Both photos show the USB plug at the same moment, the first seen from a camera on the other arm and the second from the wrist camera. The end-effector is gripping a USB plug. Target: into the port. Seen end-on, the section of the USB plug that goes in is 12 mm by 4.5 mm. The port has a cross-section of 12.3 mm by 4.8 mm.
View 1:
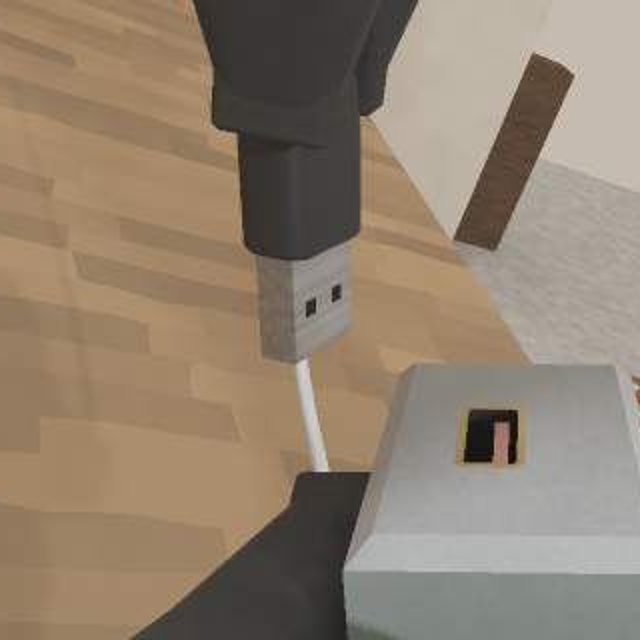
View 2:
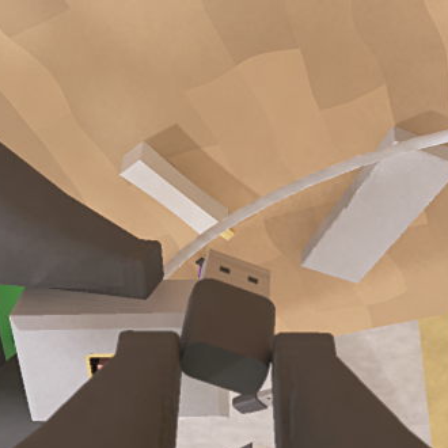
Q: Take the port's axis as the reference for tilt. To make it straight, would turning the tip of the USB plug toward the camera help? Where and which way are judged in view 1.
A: Yes

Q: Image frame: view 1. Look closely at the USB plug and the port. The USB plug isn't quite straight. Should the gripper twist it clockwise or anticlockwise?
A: anticlockwise

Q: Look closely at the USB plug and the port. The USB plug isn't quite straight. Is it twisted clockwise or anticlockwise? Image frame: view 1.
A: clockwise

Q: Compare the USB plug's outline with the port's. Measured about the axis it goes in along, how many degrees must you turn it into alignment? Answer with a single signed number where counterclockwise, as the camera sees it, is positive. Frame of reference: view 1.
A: +22 degrees

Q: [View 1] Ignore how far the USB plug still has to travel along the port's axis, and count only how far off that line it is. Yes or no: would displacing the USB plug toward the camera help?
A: Yes

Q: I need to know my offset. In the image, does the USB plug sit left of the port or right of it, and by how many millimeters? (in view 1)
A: Left of it, 18.4 mm

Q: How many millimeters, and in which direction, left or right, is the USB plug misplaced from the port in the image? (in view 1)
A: 18.4 mm, left

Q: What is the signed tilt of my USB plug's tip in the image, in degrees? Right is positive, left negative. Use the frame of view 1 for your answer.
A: -3°

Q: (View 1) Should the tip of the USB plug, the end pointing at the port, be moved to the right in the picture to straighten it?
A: Yes

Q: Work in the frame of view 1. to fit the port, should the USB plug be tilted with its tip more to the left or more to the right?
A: right

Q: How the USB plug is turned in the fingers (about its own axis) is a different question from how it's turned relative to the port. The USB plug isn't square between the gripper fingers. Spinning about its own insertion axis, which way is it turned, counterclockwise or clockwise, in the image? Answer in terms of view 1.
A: clockwise
